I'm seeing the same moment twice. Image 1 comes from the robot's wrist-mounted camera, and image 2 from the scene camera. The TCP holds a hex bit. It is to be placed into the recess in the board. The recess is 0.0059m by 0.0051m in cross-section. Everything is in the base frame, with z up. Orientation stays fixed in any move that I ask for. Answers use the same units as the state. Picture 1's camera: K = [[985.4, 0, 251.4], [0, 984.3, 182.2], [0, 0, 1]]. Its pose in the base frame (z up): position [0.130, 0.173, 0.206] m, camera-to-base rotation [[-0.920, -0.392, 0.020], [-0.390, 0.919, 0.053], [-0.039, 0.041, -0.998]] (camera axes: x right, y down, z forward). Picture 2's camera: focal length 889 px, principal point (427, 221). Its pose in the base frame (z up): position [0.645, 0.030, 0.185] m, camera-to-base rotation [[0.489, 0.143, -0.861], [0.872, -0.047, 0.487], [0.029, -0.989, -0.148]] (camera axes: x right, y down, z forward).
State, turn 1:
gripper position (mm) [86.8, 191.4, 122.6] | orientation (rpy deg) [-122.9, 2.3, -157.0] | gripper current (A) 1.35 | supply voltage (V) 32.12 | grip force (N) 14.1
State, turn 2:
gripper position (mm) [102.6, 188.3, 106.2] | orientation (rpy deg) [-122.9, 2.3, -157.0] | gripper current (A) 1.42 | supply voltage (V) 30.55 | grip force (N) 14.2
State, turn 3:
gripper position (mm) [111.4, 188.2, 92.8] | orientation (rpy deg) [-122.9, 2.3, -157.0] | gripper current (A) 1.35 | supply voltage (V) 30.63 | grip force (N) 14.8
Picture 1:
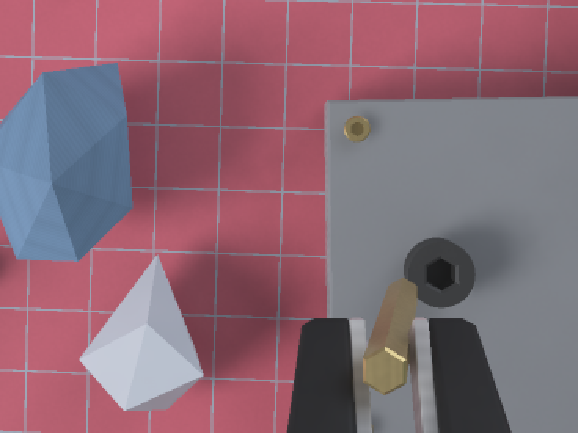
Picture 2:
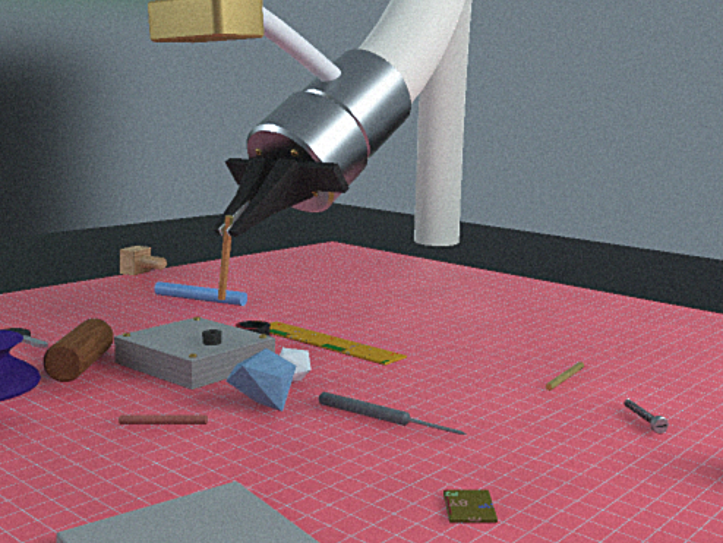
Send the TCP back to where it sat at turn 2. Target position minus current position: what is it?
[-8.8, 0.1, 13.4]
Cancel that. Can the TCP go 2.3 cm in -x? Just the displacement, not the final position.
[-23.0, 0.0, 0.0]
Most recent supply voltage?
30.63 V
